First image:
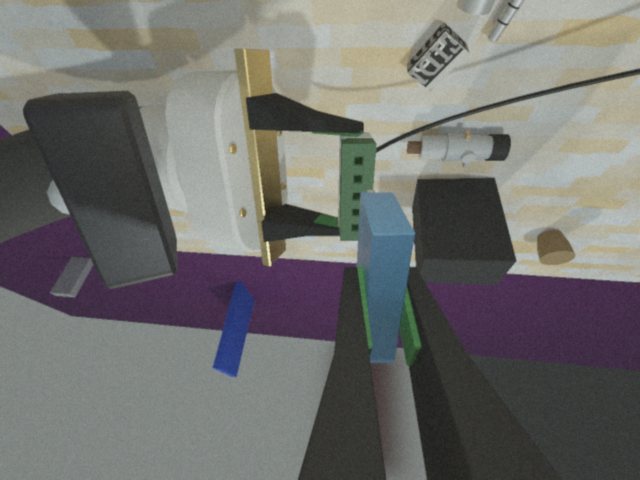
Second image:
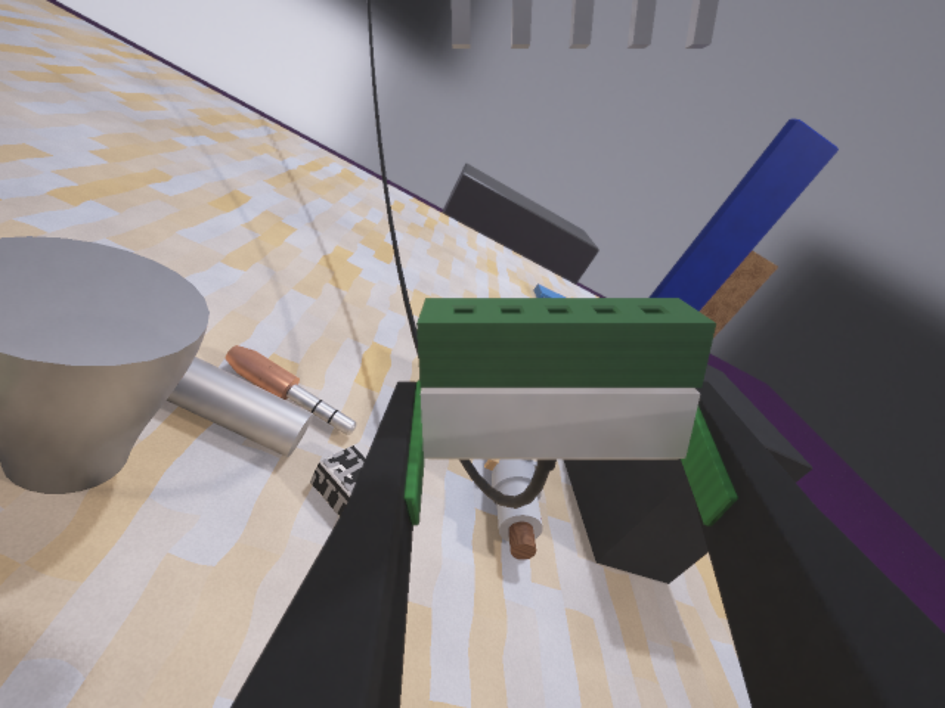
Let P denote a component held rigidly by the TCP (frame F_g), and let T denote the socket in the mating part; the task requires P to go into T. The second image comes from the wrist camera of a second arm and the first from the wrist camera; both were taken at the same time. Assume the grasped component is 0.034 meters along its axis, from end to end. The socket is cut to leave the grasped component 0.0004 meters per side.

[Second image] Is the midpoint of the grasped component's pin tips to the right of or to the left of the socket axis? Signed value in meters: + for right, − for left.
0.0000
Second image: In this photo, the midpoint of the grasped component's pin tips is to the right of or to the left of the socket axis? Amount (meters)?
0.0000 m
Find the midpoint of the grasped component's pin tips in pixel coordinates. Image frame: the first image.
(367, 237)
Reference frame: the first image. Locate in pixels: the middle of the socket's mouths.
(356, 196)
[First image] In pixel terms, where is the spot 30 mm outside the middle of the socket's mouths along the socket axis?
(364, 227)
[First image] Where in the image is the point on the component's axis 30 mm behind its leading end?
(381, 295)
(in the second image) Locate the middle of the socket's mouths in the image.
(558, 309)
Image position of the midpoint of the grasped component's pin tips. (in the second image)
(579, 46)
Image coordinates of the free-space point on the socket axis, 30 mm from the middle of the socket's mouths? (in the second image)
(574, 106)
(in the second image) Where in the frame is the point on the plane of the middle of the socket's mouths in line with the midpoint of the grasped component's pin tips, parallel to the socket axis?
(558, 309)
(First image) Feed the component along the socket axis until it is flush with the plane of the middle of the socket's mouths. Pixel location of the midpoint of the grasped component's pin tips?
(356, 196)
